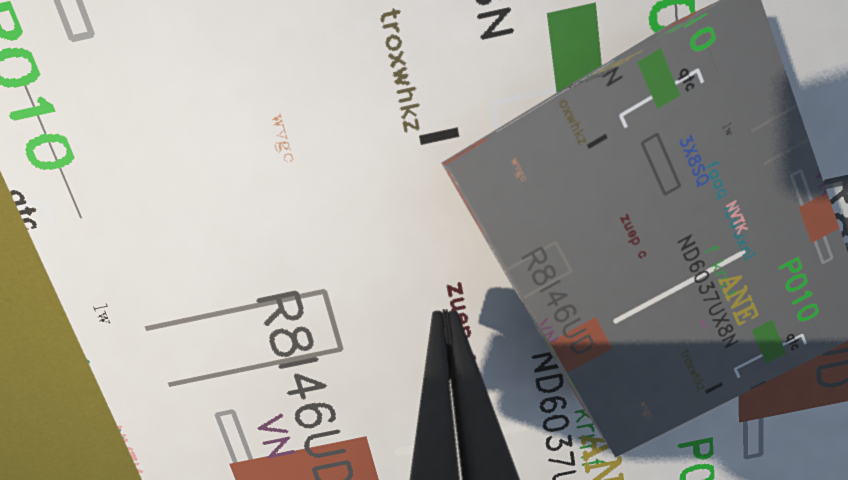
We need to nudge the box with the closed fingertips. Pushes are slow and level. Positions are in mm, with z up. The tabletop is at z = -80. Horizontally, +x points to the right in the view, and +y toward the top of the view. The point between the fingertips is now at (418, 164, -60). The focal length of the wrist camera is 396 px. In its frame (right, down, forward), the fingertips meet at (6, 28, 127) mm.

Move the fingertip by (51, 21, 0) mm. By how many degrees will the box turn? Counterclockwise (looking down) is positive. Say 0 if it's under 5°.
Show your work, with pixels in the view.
The push goes from (444, 327) to (608, 262).
In the view, it goes mostly right.
The center of mass is at (643, 240). Projected to the push's height, it's at (652, 243).
The push's line passes through the center of mass.
Pushing right, through the center of mass, slides it with almost no turn.
Answer: 0

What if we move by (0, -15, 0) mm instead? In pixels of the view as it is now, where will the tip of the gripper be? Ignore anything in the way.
(443, 368)

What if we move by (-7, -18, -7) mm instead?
(420, 366)

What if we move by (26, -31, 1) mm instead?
(519, 412)

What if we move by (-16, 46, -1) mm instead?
(390, 183)
